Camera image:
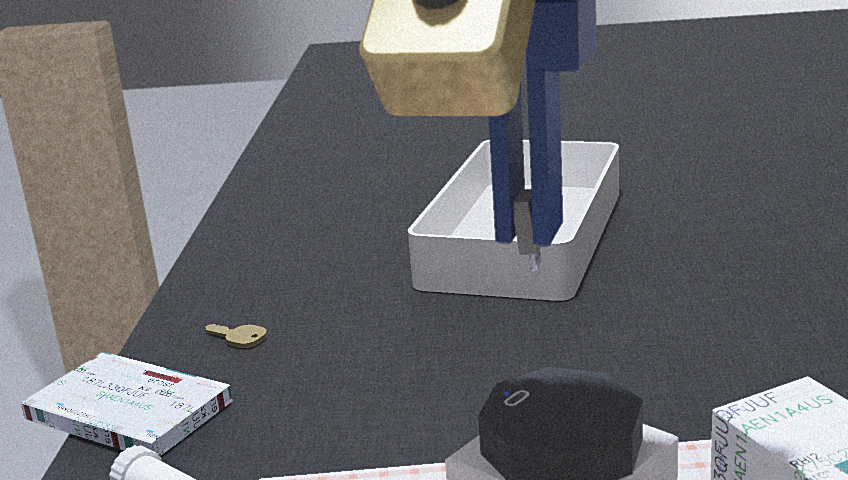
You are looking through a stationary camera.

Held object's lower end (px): x=536, y=265
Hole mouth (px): x=516, y=398
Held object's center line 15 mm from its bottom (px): x=529, y=224
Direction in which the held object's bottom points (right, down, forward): [0.19, 0.90, 0.40]
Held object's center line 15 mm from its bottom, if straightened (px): x=534, y=223
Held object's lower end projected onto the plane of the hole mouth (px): x=540, y=380
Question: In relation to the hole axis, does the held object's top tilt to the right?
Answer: No
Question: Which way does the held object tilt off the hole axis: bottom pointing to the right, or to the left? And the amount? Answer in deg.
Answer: 6 degrees right
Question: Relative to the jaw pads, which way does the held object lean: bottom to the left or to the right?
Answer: Right
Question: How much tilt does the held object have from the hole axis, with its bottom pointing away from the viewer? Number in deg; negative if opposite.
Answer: 2
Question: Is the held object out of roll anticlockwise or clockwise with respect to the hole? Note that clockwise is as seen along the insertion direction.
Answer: Anticlockwise
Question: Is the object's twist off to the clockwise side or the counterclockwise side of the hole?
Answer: counterclockwise
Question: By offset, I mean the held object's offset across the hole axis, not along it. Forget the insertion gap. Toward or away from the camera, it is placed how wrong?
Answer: Too far away from the camera
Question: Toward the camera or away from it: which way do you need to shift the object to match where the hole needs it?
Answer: Toward
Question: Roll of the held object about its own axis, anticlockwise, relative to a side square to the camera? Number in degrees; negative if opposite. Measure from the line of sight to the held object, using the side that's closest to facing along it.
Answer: -17
